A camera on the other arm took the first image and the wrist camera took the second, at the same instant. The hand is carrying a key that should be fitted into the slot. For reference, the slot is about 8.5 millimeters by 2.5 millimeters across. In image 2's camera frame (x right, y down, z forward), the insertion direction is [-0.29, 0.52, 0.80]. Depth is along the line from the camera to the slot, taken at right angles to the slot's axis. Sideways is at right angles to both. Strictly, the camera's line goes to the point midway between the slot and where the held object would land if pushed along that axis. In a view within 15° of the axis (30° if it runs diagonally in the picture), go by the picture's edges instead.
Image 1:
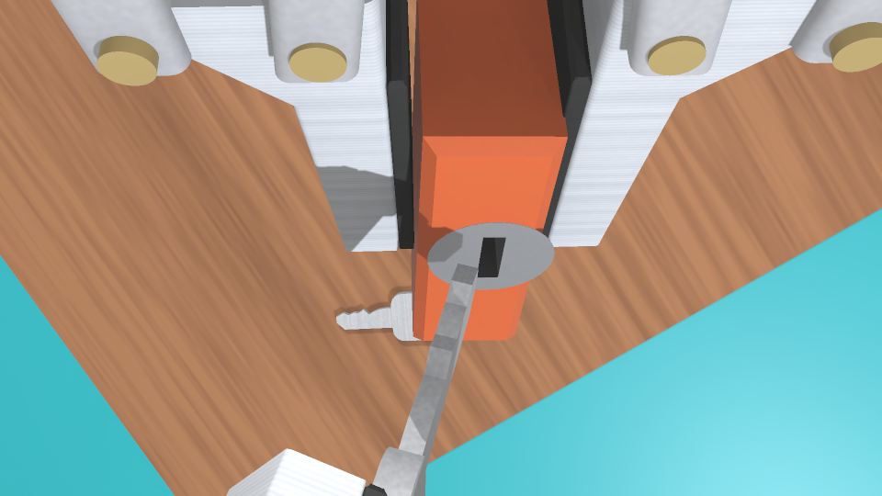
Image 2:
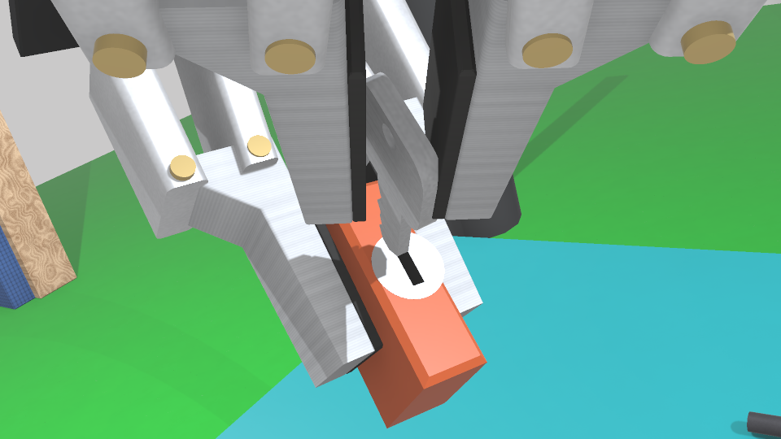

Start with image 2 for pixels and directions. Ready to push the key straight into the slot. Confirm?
Not yet. Tilt the key's back end 9 deg to the right and 14 deg further from the camera, pivoting on its leading end. Move the key 4.9 mm to the right. Then push it straight in.

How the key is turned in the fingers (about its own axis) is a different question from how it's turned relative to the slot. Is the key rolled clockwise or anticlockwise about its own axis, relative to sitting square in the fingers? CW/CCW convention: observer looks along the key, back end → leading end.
Anticlockwise

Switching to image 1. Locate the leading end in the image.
x=467, y=271

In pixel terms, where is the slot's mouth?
x=490, y=257

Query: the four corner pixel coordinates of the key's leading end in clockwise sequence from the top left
x=457, y=263, x=478, y=268, x=477, y=280, x=457, y=275

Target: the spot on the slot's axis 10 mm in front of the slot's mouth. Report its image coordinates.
x=497, y=338

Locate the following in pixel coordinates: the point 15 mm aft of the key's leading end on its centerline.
x=430, y=400

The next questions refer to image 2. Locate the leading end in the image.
x=391, y=241

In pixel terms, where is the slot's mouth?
x=408, y=264

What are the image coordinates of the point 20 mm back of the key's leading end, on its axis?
x=395, y=191

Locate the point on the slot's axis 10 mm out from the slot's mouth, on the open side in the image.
x=425, y=237

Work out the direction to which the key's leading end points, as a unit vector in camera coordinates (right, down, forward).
[-0.03, 0.42, 0.91]

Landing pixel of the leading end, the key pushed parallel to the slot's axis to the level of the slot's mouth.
x=385, y=252

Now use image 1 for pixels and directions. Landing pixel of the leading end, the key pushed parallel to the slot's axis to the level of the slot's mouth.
x=465, y=239

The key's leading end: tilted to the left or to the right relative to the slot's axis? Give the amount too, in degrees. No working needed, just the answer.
17 deg right

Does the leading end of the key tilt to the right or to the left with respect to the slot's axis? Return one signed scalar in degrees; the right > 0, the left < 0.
+17

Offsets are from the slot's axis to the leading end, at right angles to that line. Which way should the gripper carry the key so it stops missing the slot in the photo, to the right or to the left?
It should carry it to the right.

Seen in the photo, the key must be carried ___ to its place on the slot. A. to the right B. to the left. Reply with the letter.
A
